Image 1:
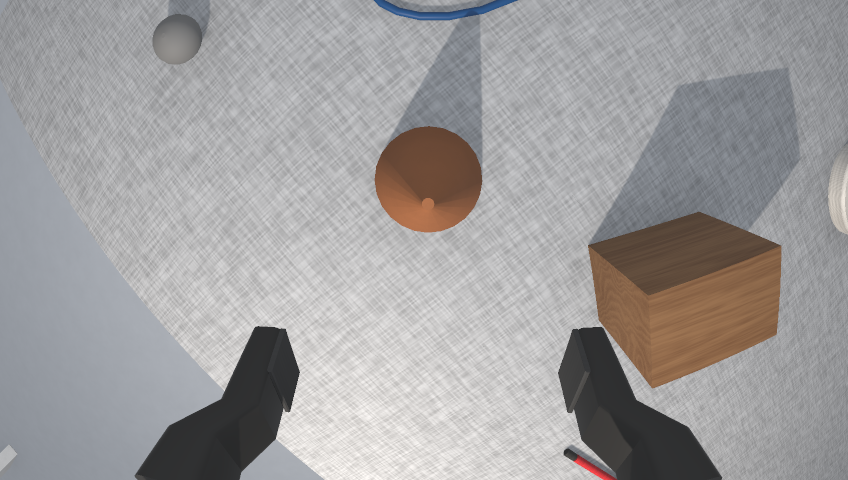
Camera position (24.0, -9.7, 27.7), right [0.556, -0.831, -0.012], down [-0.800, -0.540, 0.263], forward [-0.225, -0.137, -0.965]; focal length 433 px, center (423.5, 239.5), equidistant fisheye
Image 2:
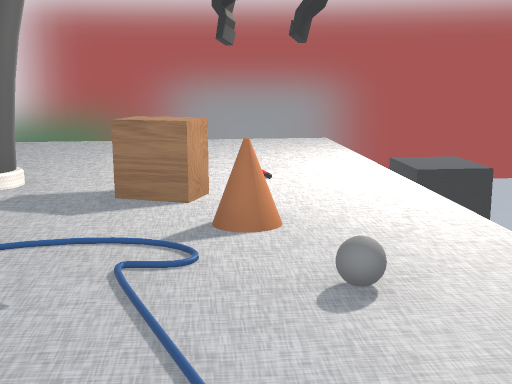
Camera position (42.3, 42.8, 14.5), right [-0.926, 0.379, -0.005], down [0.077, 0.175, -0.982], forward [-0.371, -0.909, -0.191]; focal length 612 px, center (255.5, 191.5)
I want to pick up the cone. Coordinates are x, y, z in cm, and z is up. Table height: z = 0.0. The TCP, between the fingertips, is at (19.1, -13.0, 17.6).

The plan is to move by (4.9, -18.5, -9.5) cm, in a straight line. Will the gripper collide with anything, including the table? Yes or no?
Yes

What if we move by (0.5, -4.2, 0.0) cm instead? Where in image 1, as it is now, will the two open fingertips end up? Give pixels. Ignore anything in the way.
(428, 410) and (664, 394)

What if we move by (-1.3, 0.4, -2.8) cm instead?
(289, 332) and (508, 334)

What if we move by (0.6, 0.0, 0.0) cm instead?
(302, 336) and (577, 335)
